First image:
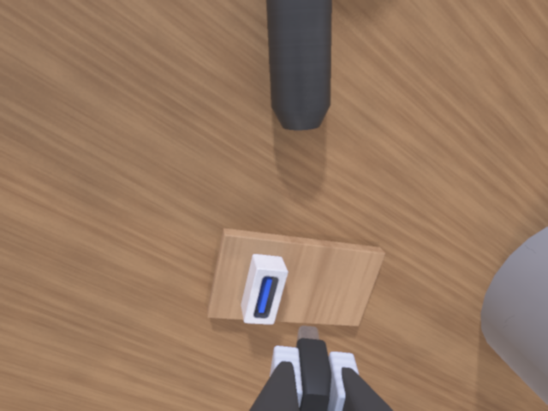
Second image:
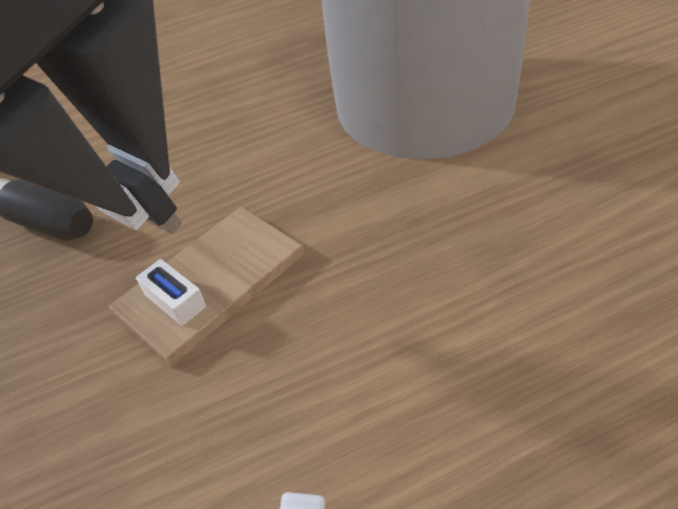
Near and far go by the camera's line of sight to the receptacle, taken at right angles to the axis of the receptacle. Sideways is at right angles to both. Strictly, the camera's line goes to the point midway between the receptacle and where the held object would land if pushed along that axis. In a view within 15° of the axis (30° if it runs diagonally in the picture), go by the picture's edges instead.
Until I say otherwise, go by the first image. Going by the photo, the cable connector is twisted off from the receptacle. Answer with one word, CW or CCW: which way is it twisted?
CCW

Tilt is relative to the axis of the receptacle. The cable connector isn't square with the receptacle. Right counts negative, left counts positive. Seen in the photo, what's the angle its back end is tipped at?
10.2°

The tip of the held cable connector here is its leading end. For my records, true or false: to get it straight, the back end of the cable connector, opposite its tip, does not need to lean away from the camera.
False

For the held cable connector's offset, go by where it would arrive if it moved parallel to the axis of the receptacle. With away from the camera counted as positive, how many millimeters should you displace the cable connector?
-3 mm

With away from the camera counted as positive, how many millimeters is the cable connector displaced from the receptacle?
3 mm

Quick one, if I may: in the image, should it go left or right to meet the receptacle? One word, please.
left

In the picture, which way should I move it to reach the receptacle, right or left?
left

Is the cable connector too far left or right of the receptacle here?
right
